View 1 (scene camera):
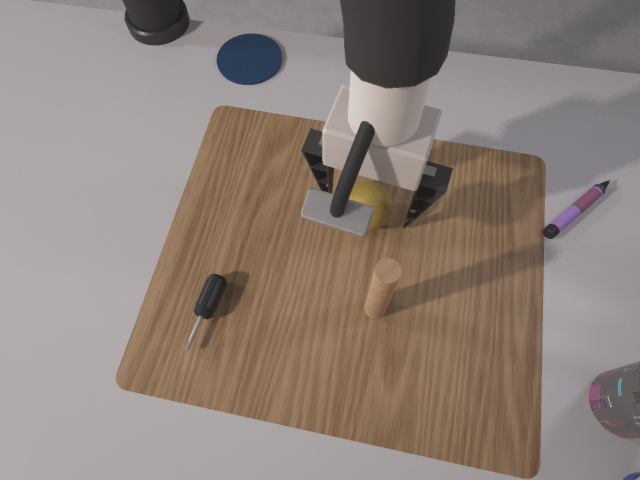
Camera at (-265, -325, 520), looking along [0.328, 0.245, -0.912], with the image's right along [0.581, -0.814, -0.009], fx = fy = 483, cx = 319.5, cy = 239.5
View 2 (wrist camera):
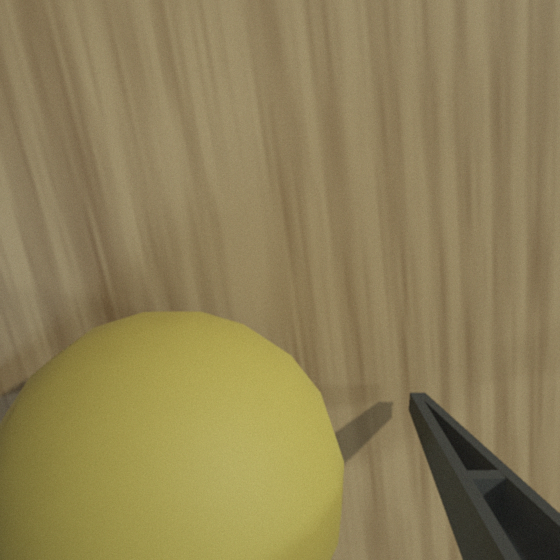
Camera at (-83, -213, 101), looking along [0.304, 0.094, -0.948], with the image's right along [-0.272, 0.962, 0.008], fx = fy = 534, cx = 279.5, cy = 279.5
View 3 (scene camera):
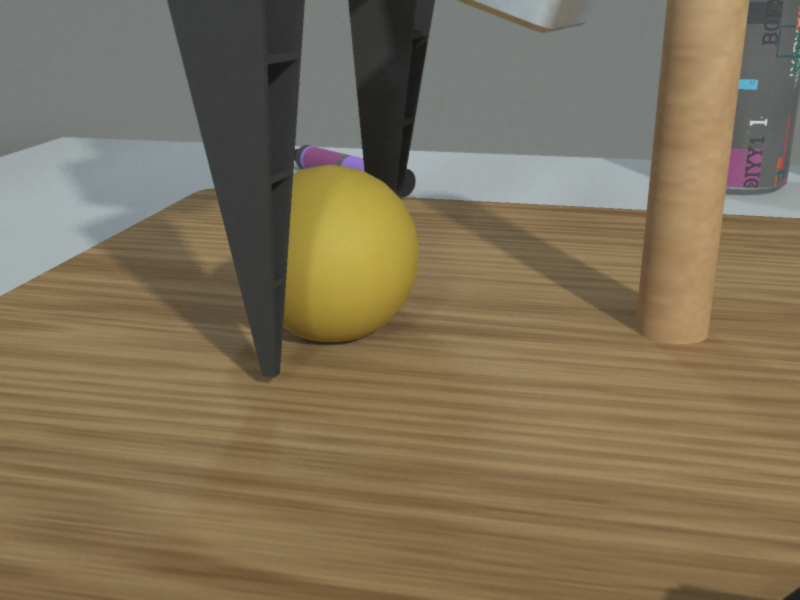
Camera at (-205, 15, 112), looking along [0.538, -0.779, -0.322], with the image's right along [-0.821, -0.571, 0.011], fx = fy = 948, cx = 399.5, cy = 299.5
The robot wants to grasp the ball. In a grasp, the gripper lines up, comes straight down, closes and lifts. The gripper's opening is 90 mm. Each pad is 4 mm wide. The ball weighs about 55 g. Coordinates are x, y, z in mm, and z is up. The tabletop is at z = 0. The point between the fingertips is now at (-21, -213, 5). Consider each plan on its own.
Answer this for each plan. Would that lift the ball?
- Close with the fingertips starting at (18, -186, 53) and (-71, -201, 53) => No
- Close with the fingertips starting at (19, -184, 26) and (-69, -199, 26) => No
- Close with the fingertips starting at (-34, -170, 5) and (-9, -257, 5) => Yes
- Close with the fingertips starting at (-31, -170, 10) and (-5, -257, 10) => Yes
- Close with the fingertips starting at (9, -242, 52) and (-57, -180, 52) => No
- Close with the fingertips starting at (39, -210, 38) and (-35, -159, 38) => No
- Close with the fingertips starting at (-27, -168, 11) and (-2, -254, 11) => Yes
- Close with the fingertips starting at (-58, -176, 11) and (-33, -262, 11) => No
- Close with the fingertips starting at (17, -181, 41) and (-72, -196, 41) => No
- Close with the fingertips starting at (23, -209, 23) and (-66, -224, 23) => Yes
